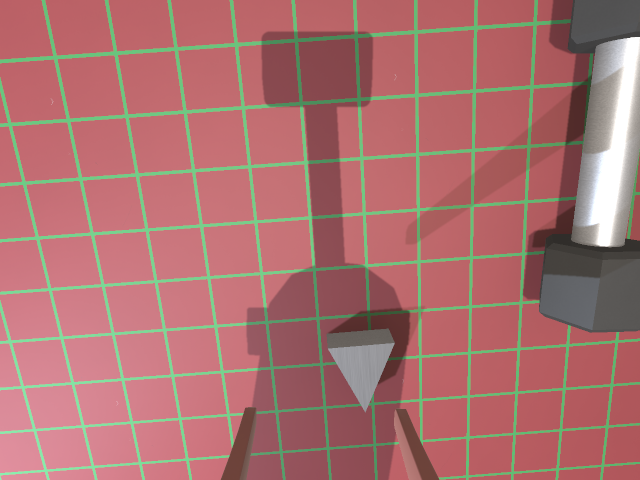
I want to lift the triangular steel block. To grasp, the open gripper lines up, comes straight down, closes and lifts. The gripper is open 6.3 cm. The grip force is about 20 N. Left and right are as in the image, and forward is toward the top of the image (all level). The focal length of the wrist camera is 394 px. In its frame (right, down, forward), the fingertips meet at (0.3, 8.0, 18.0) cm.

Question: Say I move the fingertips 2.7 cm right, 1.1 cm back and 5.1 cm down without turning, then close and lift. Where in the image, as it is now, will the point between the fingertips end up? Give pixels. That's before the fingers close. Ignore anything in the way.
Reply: (368, 373)

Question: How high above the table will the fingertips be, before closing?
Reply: 2.2 cm

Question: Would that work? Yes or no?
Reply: No

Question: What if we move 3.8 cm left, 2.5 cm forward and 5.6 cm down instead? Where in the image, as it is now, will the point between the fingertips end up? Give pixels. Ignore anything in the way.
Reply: (256, 314)

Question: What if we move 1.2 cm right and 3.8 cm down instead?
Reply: (344, 369)

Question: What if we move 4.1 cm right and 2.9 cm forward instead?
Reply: (419, 357)

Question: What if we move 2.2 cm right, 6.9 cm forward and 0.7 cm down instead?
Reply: (377, 265)

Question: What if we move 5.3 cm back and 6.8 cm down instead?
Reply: (321, 417)

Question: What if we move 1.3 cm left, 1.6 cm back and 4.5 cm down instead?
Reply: (299, 389)

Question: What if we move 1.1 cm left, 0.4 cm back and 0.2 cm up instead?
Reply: (300, 426)
